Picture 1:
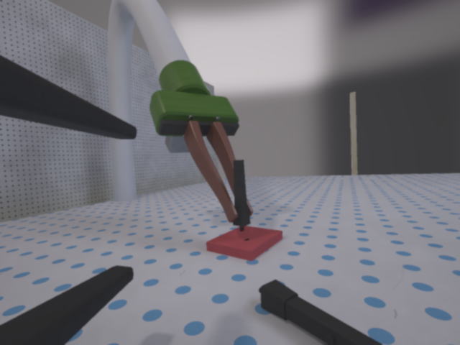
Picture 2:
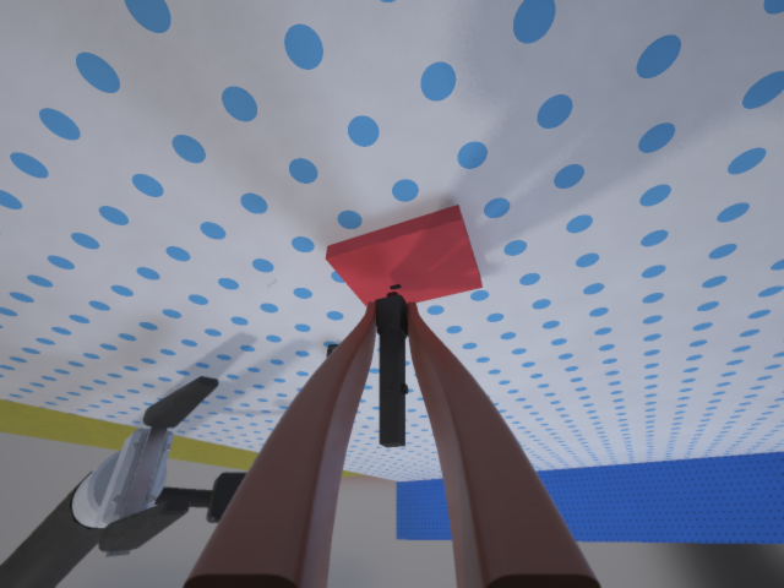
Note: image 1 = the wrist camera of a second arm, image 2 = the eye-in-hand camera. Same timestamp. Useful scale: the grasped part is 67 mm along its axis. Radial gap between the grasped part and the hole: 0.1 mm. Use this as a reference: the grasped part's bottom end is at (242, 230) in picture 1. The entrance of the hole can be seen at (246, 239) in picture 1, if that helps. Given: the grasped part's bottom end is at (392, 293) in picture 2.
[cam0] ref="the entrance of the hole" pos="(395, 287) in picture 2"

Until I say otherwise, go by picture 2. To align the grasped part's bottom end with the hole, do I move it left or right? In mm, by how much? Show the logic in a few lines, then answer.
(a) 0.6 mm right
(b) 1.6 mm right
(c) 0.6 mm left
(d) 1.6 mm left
Leading end at (392, 293), hole at (395, 287)
Gap along the axis ≈ 7.9 mm
Pushed straight in, it lands at (392, 281)
Its miss has a component of 3.1 px left
Scale that way ≈ 2.0 px/mm
Offset = 3.1 / 2.0 = 1.6 mm
Final answer: b

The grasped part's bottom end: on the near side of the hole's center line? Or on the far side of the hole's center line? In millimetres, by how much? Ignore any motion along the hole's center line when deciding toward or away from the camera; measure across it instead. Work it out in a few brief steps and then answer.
Picture 2: leading end at (392, 293), hole at (395, 287)
Picture 1: leading end at (242, 230), hole at (246, 239)
Let g be the gap along the axis, d the offset away from picture 2's camera, and s the offset to the right in picture 2
s ≈ -1.6 mm
In picture 2 it looks 3.3 mm out along the axis: 0.79 g + 0.61 d = 3.3
In picture 1 it looks 8.4 mm out along the axis: 0.95 g - 0.26 d + 0.18 s = 8.4
Solving: g = 7.8 mm, d = -4.8 mm
Final answer: 4.8 mm to the near side
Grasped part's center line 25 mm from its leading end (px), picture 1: (240, 204)
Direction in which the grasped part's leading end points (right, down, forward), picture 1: [0.05, 1.00, 0.05]
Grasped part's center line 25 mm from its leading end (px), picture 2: (392, 340)
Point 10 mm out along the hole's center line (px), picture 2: (395, 303)
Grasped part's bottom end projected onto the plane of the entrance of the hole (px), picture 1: (242, 238)

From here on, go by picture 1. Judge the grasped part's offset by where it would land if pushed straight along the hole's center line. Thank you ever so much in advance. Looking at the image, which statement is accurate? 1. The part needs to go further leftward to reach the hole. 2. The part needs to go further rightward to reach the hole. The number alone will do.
2
